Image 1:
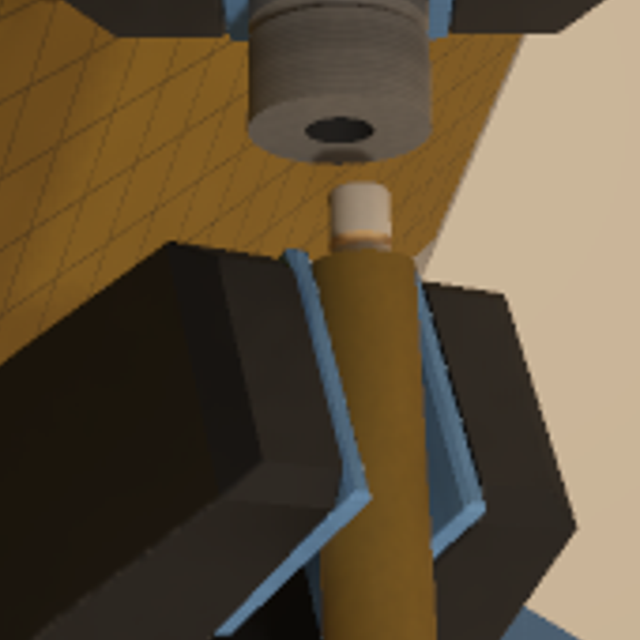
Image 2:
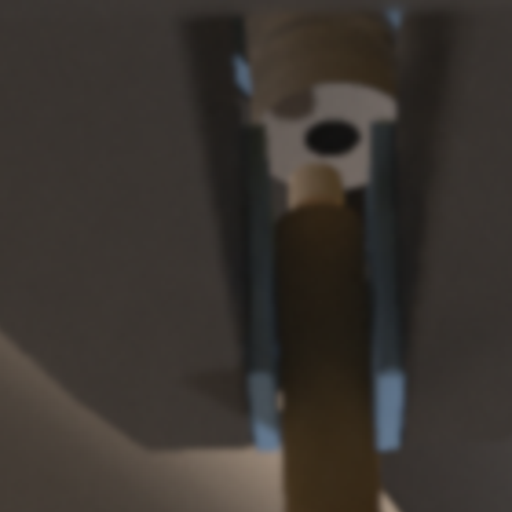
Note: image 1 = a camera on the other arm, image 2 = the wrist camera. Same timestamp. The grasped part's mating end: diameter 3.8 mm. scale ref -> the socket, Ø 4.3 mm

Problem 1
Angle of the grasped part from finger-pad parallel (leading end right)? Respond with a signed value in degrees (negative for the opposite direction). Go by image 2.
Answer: -0.9
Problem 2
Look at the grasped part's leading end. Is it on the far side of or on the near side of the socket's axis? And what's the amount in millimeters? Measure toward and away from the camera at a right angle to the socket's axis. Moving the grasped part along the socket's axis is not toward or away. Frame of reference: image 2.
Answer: 0.2 mm to the near side
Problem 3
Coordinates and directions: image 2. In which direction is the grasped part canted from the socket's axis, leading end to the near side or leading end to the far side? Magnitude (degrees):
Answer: 0.5 degrees to the near side
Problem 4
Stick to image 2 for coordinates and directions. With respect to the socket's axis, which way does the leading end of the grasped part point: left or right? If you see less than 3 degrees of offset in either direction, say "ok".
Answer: ok
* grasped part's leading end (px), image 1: (358, 192)
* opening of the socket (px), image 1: (339, 130)
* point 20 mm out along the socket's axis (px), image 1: (343, 443)
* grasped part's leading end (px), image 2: (316, 178)
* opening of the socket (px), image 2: (332, 138)
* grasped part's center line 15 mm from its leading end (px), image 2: (324, 346)
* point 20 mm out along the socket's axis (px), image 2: (353, 358)
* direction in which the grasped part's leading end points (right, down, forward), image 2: [-0.05, -0.85, 0.52]
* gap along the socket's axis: 3.8 mm
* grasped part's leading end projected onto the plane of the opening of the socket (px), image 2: (312, 138)
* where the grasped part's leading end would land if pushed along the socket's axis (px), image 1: (357, 135)
